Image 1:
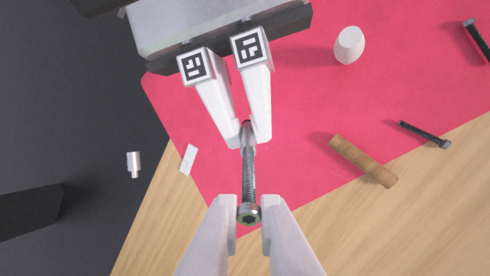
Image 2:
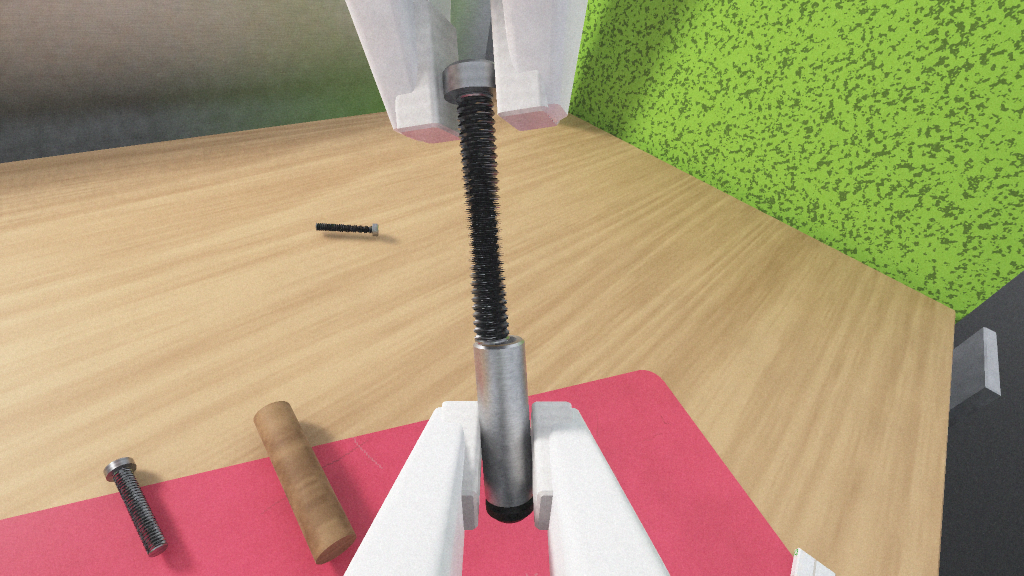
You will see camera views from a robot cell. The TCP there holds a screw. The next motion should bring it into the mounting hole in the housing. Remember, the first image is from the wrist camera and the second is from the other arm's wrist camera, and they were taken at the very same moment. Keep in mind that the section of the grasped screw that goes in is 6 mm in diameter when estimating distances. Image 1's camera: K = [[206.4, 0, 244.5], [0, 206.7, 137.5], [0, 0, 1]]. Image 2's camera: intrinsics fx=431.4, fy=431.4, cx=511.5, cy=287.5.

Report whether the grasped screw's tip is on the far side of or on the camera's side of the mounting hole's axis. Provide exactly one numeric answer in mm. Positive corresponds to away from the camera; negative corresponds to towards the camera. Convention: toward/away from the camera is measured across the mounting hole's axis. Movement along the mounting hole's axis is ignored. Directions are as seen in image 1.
-3.1
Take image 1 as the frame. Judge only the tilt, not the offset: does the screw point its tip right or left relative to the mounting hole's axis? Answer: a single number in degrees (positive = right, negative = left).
0
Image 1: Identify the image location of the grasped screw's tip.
(248,149)
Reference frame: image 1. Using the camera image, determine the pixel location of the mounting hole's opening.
(248,153)
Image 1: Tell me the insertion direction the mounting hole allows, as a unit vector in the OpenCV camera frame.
[0.01, -0.55, 0.84]
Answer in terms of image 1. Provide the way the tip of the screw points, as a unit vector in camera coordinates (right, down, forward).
[0.01, -0.55, 0.84]
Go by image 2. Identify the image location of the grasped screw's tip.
(492,340)
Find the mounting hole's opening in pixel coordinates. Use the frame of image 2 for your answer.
(498,340)
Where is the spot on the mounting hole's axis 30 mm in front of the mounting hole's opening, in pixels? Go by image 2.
(486,160)
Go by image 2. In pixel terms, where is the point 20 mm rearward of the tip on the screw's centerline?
(483,217)
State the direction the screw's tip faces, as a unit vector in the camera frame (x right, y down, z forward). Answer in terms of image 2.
[0.07, 0.99, 0.12]
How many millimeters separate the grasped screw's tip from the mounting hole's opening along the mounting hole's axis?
0.8 mm
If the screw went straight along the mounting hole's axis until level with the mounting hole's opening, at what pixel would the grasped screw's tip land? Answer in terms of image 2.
(492,345)
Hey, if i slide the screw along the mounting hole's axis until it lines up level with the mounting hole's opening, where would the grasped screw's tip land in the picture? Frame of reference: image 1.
(248,148)
